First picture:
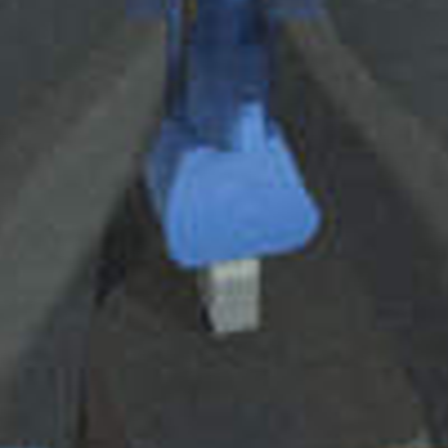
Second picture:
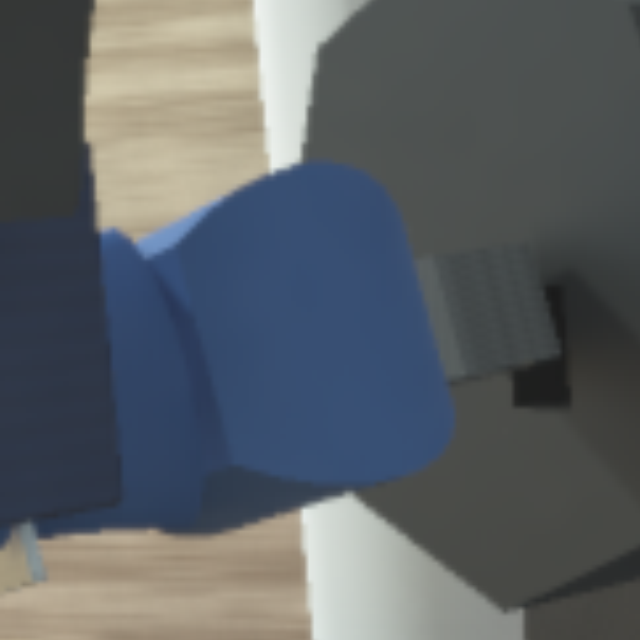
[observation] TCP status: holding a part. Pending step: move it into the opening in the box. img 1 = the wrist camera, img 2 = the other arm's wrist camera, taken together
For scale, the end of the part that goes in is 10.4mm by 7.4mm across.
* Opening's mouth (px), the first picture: [227, 303]
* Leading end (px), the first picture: [228, 312]
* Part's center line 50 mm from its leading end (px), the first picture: [224, 55]
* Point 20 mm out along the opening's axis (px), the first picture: [229, 210]
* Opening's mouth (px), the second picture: [537, 348]
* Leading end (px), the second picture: [520, 307]
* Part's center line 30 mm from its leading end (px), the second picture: [245, 360]
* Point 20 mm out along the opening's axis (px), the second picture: [357, 375]
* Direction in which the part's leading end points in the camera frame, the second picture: [0.71, -0.16, 0.68]
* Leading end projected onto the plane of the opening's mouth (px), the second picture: [533, 305]
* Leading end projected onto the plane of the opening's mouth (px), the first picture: [228, 319]

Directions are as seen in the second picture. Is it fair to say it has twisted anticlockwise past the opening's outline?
Yes

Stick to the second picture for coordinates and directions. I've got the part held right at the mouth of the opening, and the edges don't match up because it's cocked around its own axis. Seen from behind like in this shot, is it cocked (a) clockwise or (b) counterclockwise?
b

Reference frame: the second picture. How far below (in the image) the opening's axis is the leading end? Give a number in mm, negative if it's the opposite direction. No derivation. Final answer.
-3.8

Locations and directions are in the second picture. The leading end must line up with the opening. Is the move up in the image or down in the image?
Down

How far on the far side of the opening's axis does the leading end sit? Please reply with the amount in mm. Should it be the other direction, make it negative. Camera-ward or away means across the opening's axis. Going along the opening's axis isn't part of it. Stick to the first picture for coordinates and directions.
-3.8

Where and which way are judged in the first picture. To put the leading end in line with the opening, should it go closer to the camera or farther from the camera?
Farther

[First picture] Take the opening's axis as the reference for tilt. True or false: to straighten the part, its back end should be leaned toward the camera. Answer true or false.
true
